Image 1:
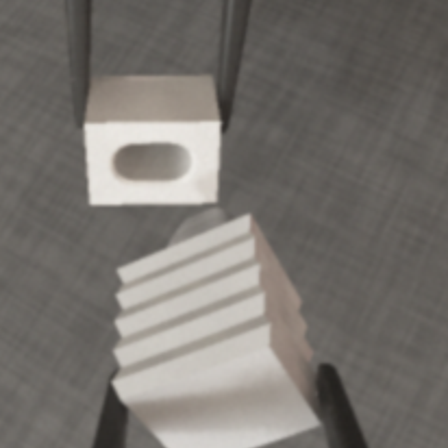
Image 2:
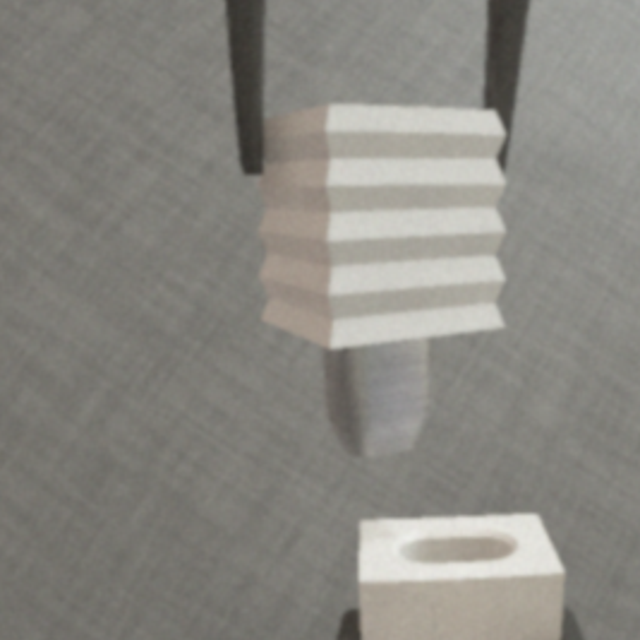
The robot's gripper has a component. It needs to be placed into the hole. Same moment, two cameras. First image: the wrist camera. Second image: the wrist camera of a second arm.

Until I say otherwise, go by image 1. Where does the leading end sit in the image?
(205, 224)

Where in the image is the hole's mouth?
(153, 164)

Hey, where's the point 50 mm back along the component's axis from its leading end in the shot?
(223, 399)

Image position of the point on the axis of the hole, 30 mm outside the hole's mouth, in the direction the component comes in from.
(154, 247)

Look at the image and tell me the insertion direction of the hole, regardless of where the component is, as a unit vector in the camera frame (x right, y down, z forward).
[-0.03, -0.56, 0.83]

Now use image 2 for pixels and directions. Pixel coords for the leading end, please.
(380, 447)

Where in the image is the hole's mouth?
(455, 545)

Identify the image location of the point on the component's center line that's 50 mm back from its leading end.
(376, 134)

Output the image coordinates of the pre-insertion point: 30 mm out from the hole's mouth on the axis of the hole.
(455, 365)

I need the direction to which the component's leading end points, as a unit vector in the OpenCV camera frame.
[0.01, 0.98, 0.20]

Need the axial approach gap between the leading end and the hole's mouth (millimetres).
15.2 mm

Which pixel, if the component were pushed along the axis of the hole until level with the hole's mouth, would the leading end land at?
(383, 532)

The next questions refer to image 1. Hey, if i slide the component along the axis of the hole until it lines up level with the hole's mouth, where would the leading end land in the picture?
(201, 185)

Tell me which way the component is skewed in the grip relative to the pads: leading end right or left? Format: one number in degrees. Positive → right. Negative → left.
-2

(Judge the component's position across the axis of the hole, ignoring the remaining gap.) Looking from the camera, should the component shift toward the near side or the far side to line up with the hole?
Near side

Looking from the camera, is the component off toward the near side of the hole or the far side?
Far side

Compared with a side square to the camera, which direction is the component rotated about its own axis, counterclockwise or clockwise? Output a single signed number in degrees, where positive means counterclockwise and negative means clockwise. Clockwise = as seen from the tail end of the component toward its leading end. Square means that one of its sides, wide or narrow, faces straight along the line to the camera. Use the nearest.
+22

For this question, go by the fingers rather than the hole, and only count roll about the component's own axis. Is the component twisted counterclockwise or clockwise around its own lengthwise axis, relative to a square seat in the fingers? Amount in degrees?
Counterclockwise, 26°

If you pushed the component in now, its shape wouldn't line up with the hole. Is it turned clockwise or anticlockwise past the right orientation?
It's turned anticlockwise past it.

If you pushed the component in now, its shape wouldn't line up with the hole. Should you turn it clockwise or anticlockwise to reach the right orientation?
Turn it clockwise.

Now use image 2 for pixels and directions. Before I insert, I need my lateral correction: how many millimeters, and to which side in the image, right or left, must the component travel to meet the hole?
12.0 mm, right

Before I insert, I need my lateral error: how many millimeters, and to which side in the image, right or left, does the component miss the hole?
12.0 mm, left
